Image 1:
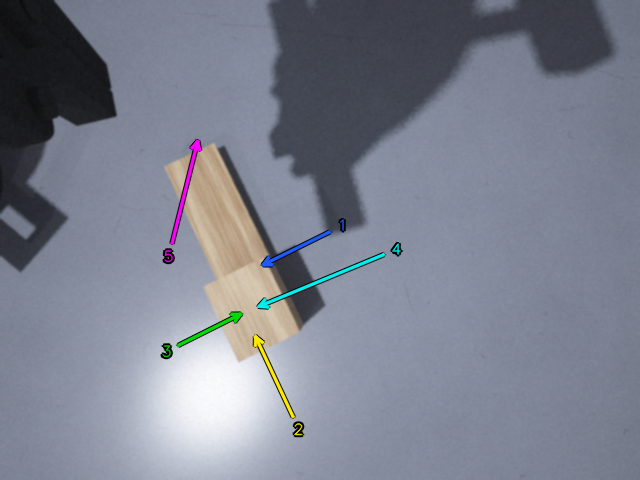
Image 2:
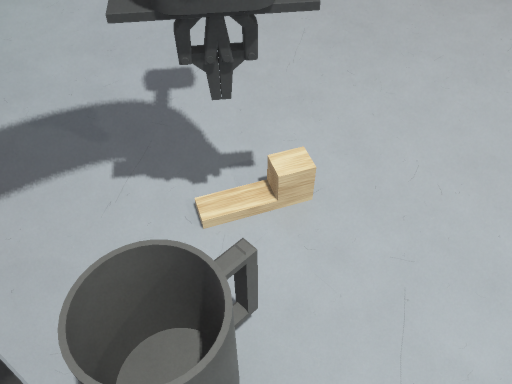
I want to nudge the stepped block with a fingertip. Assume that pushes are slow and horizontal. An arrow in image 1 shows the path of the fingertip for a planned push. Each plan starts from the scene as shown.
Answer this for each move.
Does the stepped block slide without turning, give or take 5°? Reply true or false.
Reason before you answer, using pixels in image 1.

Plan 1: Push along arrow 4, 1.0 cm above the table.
Center of mass: (244, 273)
Path: (383, 254) to (259, 306)
Looking along the push, its line passes 1.6 cm left of the center of mass.
Pushing on the left turns it clockwise.
Answer: false

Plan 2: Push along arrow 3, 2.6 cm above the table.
Center of mass: (244, 273)
Path: (178, 345) to (240, 314)
Looking along the push, its line passes 1.6 cm right of the center of mass.
Pushing on the right turns it counterclockwise.
Answer: false
